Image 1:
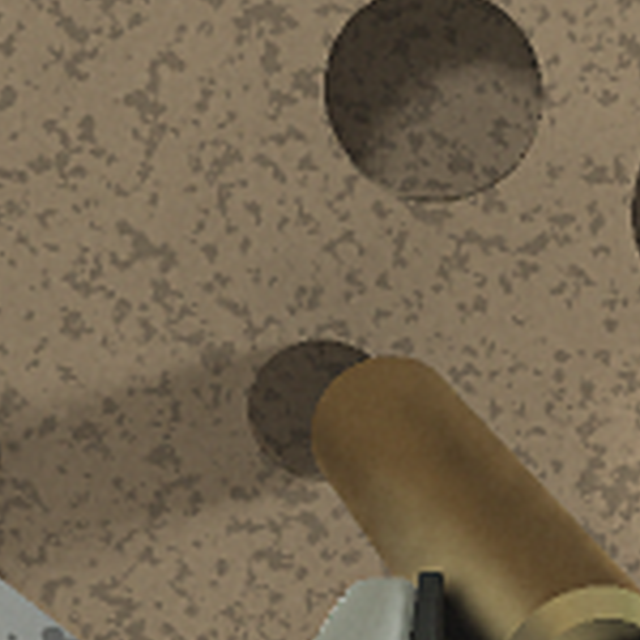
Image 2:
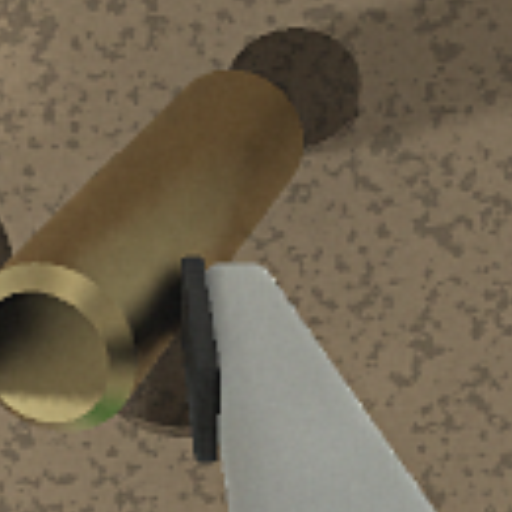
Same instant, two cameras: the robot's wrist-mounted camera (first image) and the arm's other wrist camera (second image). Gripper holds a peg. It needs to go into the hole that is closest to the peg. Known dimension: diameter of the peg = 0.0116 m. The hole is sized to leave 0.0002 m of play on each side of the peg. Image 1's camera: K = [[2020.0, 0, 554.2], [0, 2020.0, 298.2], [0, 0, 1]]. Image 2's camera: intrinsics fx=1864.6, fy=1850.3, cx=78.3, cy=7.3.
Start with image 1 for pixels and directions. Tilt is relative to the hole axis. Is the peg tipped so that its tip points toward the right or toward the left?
Its tip points toward the left.
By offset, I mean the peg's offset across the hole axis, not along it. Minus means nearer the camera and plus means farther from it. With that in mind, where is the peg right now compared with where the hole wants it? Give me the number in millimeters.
-3 mm
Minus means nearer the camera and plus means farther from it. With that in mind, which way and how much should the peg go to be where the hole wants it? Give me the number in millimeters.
+3 mm
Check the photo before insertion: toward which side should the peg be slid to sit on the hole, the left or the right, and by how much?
The left, 4 mm
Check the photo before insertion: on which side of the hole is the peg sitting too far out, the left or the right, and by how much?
The right, 4 mm
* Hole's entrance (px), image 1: [323, 411]
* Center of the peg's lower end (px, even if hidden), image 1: [379, 421]
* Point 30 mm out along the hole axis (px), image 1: [272, 566]
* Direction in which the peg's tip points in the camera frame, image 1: [-0.36, -0.30, 0.89]
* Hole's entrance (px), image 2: [292, 93]
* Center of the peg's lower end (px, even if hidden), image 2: [239, 130]
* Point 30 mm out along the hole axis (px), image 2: [339, 244]
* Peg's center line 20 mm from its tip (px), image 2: [163, 218]
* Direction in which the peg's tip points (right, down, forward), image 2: [0.36, -0.26, 0.90]
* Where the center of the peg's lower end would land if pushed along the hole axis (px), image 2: [234, 106]
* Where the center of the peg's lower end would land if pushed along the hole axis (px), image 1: [385, 397]
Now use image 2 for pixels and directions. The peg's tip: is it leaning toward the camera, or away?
away
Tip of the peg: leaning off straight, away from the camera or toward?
Away
